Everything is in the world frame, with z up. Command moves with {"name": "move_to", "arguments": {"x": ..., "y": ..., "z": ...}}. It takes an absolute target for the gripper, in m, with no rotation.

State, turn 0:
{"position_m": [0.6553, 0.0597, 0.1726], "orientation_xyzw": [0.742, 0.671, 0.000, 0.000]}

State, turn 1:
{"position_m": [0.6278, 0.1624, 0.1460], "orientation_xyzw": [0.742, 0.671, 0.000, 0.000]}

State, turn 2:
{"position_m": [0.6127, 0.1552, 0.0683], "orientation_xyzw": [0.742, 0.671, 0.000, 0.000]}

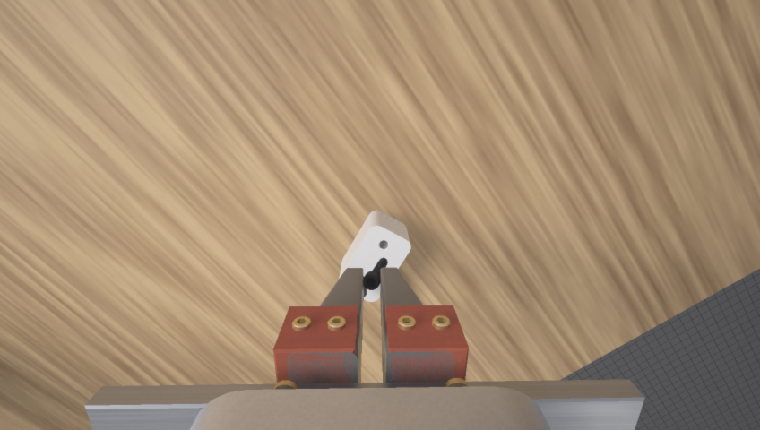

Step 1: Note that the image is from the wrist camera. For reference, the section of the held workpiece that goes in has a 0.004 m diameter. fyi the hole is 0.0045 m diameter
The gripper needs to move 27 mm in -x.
{"name": "move_to", "arguments": {"x": 0.5857, "y": 0.1552, "z": 0.0683}}

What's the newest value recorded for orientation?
[0.742, 0.671, 0.000, 0.000]
